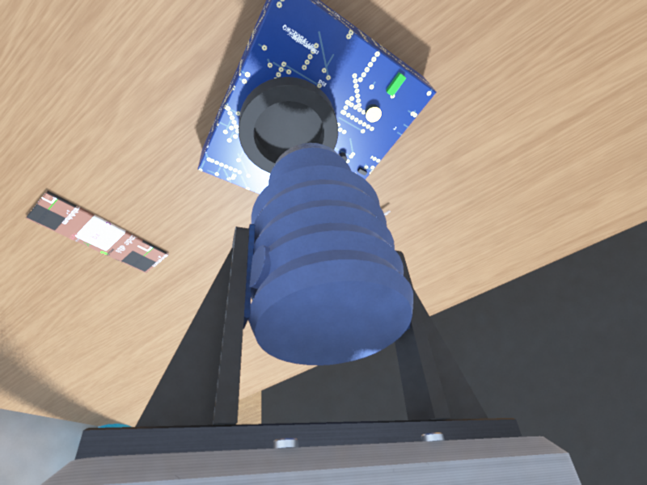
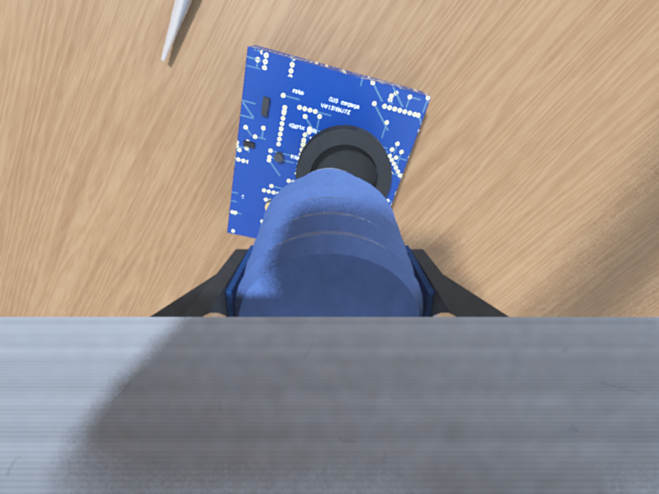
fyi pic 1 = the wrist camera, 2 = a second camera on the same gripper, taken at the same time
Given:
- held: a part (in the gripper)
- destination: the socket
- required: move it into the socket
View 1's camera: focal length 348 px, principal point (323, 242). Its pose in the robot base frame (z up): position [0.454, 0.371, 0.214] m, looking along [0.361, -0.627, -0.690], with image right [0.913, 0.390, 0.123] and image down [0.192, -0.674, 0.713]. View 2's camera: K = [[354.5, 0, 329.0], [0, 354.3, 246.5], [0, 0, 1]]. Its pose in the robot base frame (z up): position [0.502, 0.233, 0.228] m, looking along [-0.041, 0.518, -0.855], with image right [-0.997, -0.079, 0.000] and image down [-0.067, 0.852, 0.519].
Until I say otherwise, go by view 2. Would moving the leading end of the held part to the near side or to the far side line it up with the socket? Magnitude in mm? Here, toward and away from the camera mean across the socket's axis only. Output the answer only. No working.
Far side, 0.6 mm
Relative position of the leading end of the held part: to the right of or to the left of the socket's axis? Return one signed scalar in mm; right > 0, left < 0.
-7.1
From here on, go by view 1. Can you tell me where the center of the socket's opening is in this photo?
(289, 135)
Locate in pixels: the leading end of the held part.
(309, 174)
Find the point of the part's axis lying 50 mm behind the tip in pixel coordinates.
(323, 261)
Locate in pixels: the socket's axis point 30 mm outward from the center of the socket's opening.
(293, 171)
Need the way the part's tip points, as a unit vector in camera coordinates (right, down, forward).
[-0.12, -0.71, 0.69]
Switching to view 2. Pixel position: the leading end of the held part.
(329, 202)
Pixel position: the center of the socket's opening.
(343, 178)
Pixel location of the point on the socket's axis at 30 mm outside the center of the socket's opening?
(346, 203)
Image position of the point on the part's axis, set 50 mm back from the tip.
(329, 269)
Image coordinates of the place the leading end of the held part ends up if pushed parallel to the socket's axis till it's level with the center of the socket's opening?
(329, 178)
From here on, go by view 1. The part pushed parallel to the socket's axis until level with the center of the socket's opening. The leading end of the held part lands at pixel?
(303, 139)
